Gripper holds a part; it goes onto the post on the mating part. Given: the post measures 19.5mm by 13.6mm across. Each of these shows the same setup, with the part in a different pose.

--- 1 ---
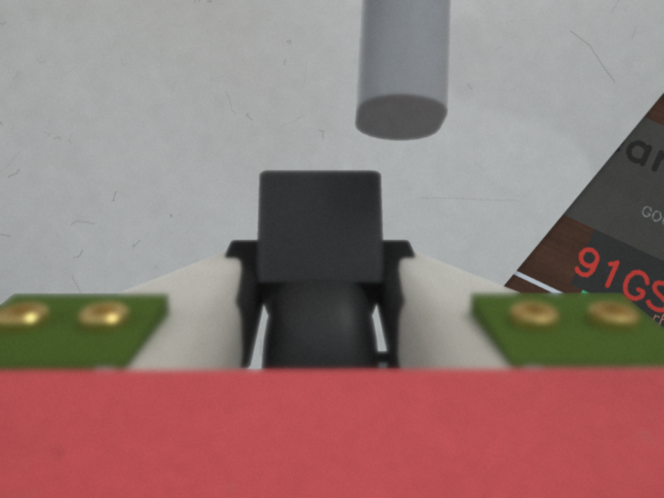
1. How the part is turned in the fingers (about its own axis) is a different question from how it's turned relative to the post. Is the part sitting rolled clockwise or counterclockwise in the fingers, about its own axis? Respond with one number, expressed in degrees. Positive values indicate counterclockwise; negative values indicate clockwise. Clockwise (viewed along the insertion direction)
0
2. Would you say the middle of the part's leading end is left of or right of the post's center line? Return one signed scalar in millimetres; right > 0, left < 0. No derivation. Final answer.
-12
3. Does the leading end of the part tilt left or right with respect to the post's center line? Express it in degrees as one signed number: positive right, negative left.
-4
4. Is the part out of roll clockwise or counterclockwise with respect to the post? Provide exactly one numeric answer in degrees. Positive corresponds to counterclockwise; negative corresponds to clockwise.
0
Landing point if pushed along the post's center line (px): (323, 144)
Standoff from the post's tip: 10 mm

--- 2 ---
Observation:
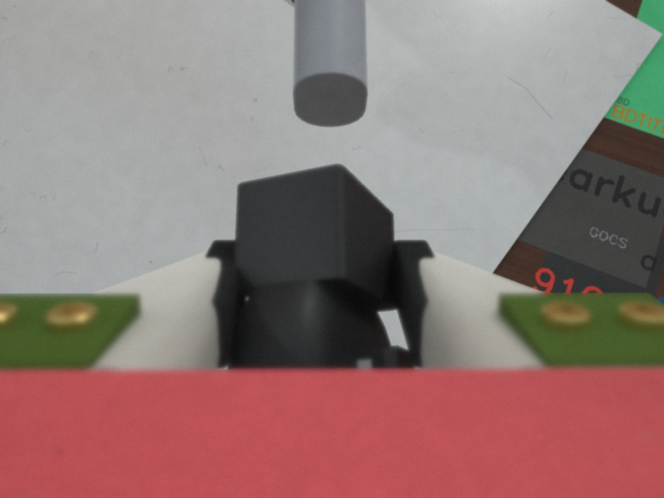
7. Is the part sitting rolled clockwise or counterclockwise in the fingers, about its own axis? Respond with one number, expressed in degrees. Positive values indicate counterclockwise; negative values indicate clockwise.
25
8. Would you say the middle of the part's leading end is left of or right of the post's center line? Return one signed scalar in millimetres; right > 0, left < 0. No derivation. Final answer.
-2
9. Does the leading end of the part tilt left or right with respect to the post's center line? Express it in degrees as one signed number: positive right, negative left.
0
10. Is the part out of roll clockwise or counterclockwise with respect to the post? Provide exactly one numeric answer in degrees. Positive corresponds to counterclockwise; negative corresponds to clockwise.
25
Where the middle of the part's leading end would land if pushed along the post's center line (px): (320, 98)
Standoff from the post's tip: 20 mm

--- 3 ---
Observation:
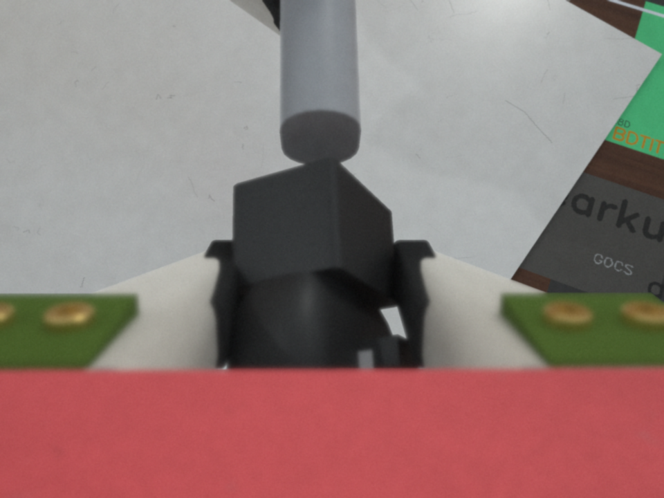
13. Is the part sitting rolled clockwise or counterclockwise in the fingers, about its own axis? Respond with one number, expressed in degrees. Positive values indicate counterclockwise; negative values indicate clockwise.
28
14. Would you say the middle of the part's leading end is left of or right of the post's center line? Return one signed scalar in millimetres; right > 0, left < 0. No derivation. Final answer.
-1
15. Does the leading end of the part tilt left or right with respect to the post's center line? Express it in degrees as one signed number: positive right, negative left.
-1
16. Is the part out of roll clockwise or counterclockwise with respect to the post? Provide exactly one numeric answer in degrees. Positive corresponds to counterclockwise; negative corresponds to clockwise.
28
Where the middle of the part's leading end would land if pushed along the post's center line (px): (316, 156)
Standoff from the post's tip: 8 mm

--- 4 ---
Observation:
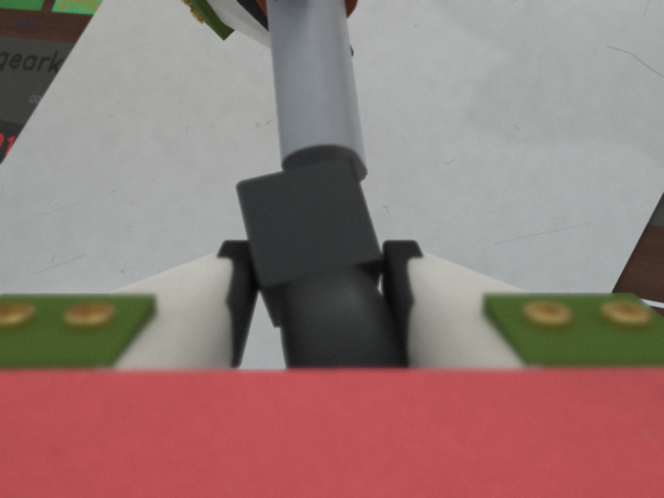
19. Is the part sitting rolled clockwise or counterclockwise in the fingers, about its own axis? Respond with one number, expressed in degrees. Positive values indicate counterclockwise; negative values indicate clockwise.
2
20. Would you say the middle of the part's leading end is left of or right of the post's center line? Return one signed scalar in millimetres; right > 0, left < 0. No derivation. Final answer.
-5
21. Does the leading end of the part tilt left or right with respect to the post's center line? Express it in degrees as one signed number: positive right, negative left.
-9
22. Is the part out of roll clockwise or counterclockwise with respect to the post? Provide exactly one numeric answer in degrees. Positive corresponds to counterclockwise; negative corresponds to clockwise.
-17
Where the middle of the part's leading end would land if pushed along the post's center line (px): (295, 174)
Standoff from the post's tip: 5 mm

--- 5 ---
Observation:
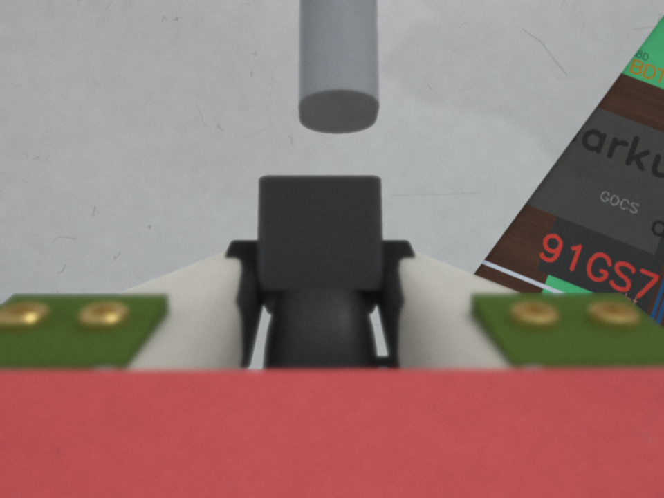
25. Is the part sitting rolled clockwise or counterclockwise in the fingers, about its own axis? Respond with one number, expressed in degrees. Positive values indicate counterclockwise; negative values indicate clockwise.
0
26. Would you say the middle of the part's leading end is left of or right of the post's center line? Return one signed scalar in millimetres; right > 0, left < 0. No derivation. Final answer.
-3
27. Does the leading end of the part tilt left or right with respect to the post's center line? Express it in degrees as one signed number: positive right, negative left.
0
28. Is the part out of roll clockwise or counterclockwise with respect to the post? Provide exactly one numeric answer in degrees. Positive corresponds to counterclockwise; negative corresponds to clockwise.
0
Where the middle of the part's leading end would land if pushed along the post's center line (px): (320, 122)
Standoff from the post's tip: 14 mm

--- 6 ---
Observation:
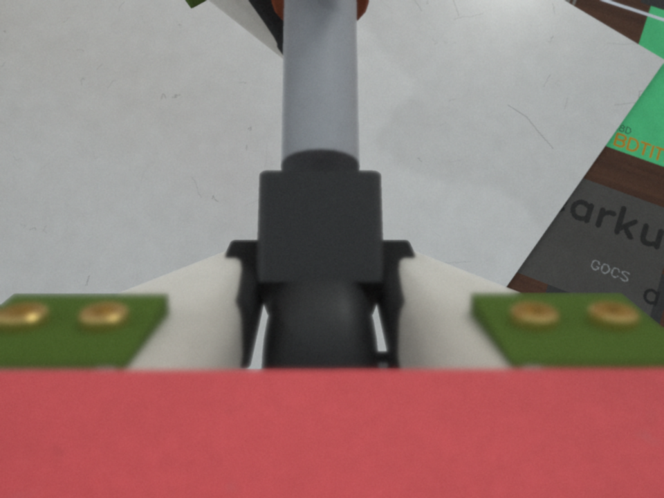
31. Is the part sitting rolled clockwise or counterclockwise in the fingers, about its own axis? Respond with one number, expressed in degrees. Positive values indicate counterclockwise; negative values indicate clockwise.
0
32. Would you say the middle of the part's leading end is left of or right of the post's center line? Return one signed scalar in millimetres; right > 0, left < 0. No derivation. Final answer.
0
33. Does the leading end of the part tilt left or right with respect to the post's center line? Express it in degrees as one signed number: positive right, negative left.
0
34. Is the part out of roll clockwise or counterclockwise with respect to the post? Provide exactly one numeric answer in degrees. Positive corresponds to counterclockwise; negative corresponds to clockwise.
0
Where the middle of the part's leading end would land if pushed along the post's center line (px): (320, 173)
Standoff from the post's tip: 5 mm

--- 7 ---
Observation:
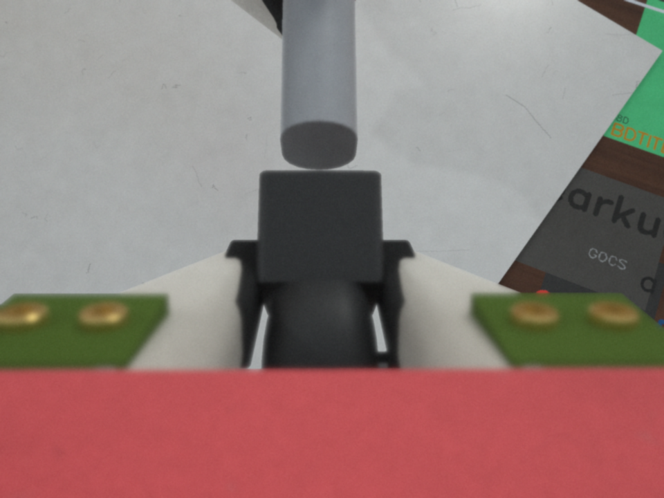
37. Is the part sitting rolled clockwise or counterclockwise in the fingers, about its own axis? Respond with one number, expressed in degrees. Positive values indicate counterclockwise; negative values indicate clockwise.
0
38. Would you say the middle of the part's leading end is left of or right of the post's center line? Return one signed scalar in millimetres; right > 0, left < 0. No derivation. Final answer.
0
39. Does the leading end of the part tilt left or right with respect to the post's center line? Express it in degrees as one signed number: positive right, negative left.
0
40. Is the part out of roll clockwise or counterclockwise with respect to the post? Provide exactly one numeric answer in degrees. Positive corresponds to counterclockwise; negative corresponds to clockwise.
0
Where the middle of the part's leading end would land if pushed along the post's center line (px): (320, 146)
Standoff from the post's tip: 10 mm

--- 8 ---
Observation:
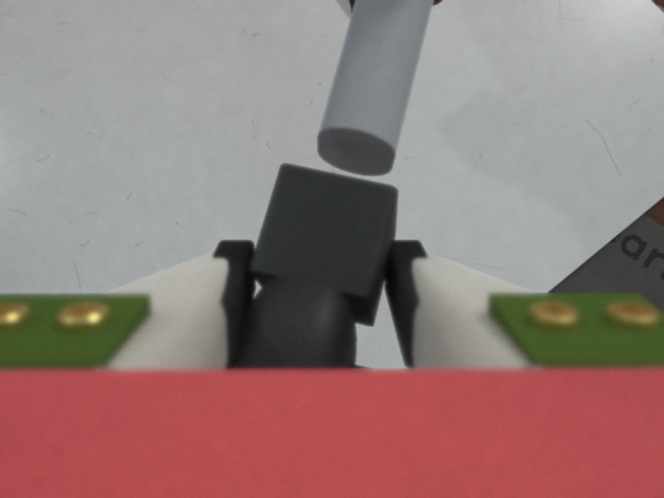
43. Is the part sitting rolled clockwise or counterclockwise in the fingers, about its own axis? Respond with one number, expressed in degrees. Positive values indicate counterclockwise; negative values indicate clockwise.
6
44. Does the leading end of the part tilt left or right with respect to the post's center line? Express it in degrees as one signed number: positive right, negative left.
0
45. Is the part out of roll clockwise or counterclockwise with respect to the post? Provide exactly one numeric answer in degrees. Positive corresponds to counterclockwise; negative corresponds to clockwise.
5
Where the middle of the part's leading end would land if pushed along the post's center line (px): (354, 159)
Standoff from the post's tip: 8 mm
